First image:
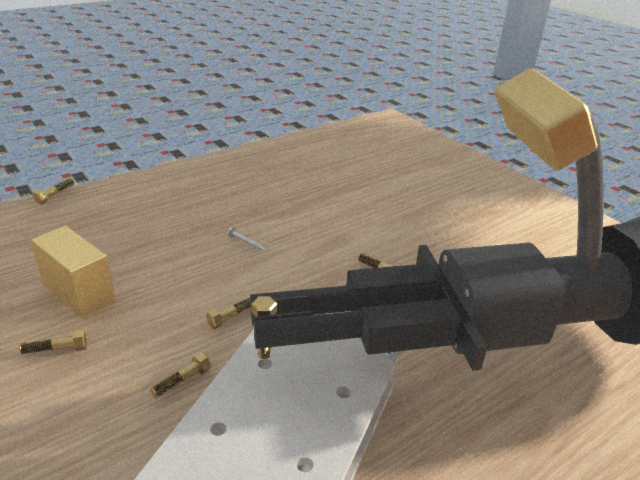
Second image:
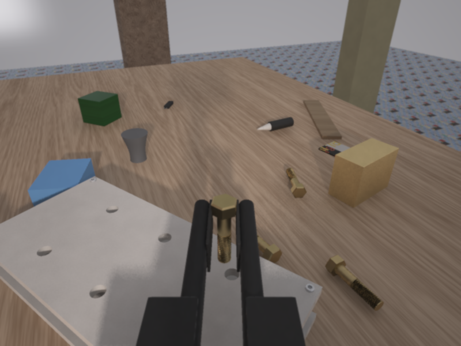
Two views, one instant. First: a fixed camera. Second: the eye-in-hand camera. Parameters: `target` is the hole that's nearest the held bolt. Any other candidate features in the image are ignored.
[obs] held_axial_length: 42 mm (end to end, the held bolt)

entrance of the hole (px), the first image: x=265, y=363
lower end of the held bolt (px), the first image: x=264, y=355
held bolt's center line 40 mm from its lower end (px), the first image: x=264, y=304
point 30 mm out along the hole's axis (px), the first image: x=264, y=328
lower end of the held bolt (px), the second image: x=224, y=258
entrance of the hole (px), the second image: x=231, y=274
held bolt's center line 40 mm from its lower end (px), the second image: x=224, y=203
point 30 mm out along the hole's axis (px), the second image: x=232, y=236
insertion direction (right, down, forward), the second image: [0.00, 0.86, 0.51]
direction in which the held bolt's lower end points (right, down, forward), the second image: [-0.01, 0.85, 0.52]
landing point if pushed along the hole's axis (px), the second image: x=224, y=273
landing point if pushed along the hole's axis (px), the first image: x=264, y=369
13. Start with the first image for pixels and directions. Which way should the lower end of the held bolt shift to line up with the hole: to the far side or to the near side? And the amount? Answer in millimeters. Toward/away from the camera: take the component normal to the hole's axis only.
far side, 4.5 mm
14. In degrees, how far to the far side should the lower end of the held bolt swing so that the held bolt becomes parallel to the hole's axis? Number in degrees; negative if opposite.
0
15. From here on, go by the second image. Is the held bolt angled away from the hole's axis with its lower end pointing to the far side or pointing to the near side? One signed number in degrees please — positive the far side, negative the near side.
+1
